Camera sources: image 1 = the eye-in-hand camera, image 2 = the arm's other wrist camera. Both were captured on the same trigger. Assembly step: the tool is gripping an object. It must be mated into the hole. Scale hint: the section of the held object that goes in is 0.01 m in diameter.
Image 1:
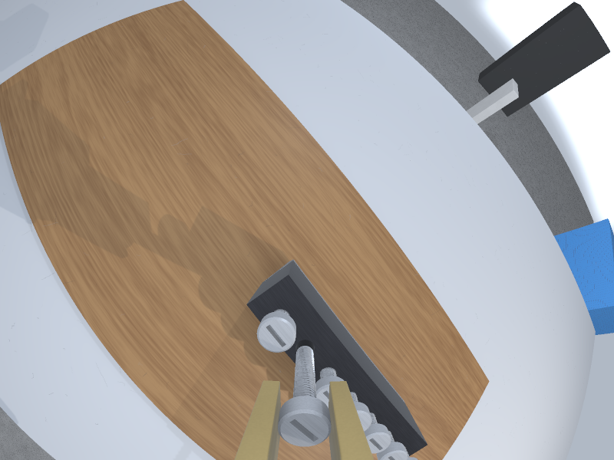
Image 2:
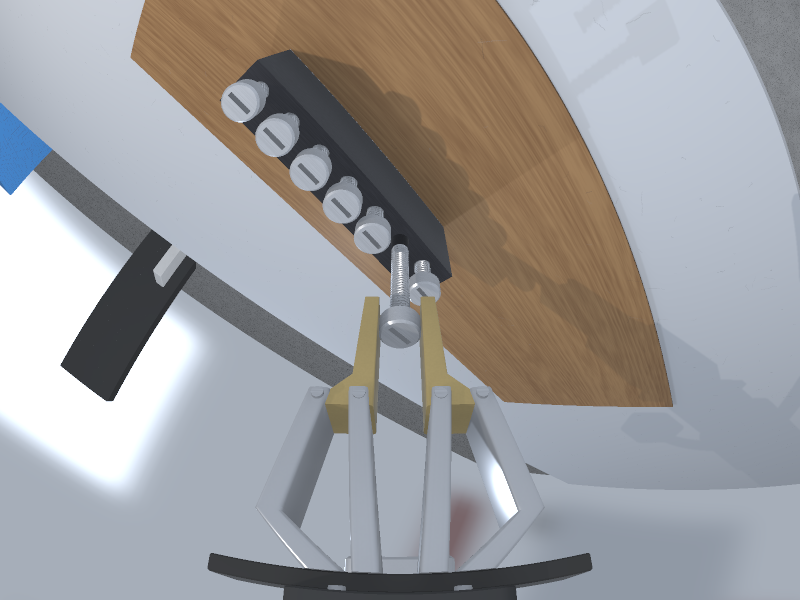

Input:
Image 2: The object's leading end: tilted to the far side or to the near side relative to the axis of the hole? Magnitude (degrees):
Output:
0°
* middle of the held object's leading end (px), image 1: (305, 353)
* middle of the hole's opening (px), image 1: (305, 348)
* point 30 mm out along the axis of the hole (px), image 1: (305, 373)
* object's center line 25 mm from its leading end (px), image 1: (304, 375)
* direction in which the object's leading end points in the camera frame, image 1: [0.00, -0.02, 1.00]
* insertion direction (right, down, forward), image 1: [0.00, -0.02, 1.00]
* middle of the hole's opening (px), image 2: (399, 241)
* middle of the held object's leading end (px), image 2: (399, 250)
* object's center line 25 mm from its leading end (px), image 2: (399, 277)
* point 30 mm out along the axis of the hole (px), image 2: (399, 272)
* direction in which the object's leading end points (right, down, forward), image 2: [0.00, -0.67, 0.74]
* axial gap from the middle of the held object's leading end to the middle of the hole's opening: 8.2 mm
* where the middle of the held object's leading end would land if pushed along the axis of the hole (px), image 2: (399, 242)
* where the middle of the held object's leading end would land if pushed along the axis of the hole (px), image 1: (305, 347)
